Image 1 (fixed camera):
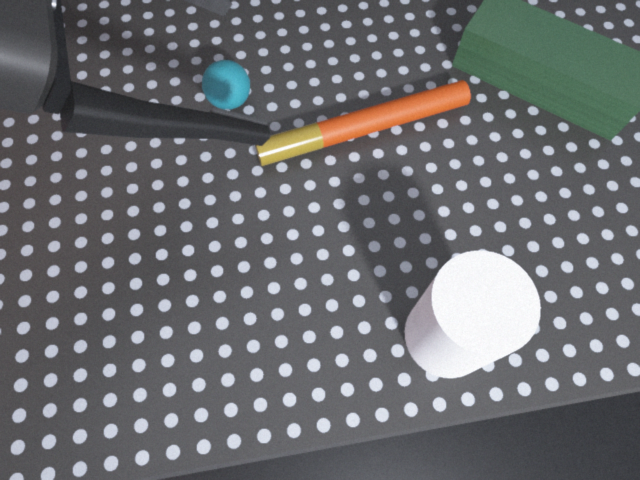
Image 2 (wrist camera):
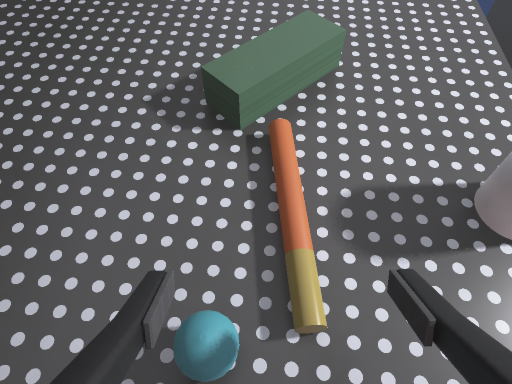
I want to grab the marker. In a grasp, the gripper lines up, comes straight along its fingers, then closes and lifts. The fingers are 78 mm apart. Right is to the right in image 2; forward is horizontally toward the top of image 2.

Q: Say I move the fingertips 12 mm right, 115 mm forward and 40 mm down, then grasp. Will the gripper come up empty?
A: Yes.

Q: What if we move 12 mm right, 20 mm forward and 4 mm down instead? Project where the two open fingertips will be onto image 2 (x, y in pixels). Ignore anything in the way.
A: (211, 239) and (403, 237)

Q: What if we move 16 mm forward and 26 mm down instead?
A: (189, 269) and (362, 267)

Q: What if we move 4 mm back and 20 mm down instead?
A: (182, 309) and (375, 308)

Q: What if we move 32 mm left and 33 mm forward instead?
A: (108, 206) and (295, 205)
